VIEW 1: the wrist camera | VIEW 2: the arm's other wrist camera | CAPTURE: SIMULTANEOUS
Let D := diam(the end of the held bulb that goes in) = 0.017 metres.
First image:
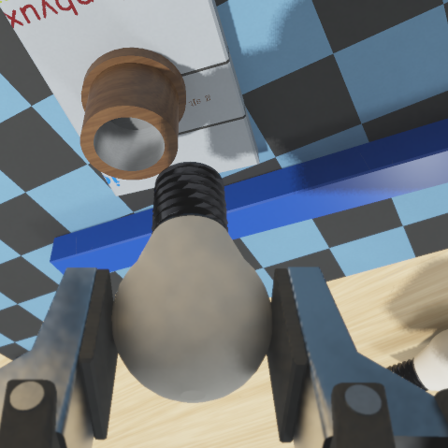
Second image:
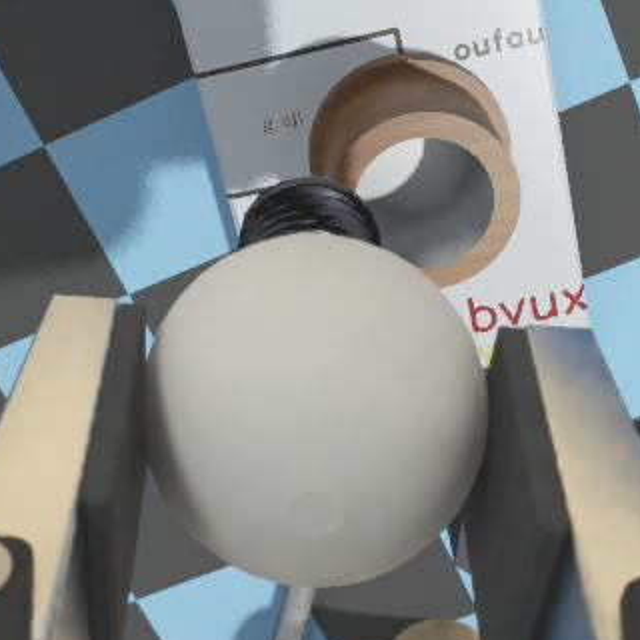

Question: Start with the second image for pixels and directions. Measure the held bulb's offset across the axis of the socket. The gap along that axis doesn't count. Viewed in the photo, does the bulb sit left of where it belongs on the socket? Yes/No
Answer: Yes

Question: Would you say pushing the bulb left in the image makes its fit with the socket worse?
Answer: Yes

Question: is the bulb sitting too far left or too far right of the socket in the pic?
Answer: too far left

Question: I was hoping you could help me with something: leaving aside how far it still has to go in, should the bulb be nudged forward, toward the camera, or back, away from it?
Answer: back

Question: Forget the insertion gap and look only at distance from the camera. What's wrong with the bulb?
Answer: Too close to the camera.

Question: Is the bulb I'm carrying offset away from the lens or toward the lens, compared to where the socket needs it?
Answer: It's offset toward the lens.
